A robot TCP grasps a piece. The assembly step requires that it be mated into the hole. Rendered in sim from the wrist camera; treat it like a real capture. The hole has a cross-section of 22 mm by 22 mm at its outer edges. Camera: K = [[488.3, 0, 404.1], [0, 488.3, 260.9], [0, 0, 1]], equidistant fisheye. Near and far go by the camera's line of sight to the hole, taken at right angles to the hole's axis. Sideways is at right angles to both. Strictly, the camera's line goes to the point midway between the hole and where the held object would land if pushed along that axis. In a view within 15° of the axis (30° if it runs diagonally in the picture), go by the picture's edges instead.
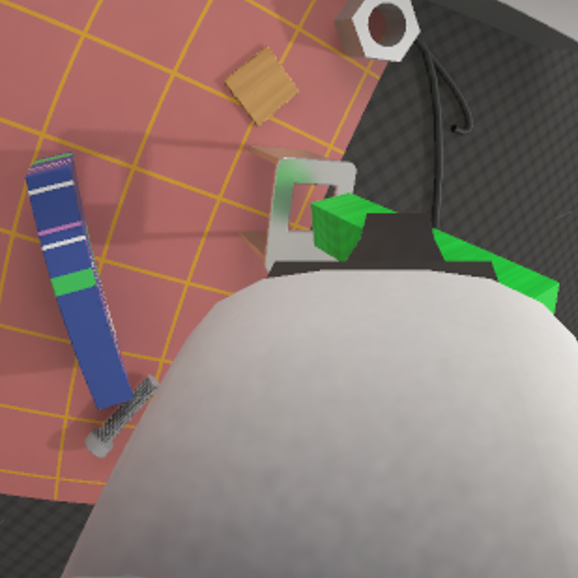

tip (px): (331, 219)
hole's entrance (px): (313, 208)
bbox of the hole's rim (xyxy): [288, 184, 337, 231]
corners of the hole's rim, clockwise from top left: (294, 184), (337, 186), (330, 231), (288, 231)
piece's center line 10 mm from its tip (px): (344, 225)
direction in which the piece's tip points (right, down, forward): [-0.66, -0.34, 0.67]
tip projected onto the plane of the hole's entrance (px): (313, 208)
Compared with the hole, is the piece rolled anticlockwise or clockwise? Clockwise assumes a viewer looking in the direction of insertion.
anticlockwise
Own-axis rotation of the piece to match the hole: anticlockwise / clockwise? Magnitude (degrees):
14 degrees clockwise
